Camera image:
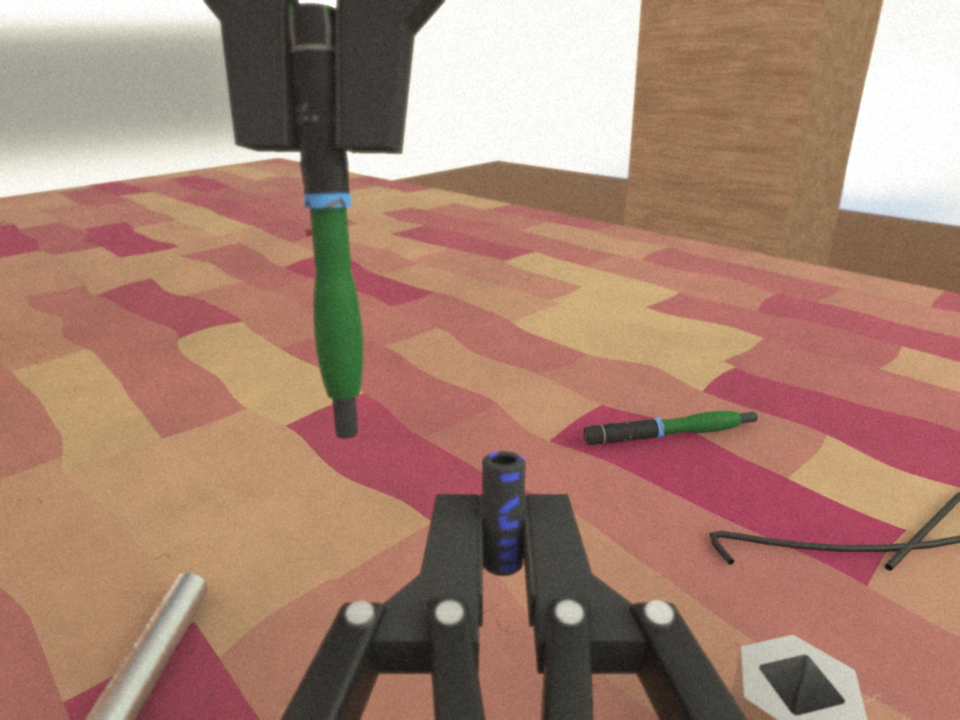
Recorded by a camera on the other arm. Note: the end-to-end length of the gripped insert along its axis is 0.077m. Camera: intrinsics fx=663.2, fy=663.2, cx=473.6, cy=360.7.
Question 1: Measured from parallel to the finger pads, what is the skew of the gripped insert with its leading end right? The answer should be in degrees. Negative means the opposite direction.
3
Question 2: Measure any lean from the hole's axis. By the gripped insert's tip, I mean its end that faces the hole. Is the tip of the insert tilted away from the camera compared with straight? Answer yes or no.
no
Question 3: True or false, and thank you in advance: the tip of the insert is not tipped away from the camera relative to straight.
True
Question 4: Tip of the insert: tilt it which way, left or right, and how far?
2° to the left
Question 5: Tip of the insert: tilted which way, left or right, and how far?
2° to the right
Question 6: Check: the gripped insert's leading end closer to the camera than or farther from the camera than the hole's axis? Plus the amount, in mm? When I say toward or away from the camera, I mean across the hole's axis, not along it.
4.3 mm farther
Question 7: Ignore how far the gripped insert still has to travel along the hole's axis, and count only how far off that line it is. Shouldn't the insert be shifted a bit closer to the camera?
Yes
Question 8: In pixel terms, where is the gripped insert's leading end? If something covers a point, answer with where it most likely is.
(347, 435)
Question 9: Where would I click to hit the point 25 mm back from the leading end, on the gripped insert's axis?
(336, 311)
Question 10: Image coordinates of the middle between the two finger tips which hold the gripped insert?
(320, 149)
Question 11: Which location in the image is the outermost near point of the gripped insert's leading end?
(346, 438)
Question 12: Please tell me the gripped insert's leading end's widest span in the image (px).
20
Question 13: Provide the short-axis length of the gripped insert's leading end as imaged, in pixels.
7
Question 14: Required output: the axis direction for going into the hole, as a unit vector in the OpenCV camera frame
[0.00, 0.96, 0.28]
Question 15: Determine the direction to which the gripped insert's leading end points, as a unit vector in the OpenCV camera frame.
[0.03, 0.97, 0.25]
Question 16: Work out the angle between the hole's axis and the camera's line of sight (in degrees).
65
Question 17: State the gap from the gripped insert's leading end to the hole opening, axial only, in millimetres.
4.3
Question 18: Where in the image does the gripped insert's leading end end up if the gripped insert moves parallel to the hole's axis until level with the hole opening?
(348, 455)
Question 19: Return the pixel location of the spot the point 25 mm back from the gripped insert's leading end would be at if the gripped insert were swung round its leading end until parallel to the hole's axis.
(340, 312)
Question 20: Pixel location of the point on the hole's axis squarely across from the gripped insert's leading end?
(504, 438)
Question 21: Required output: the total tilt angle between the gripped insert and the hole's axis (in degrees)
3
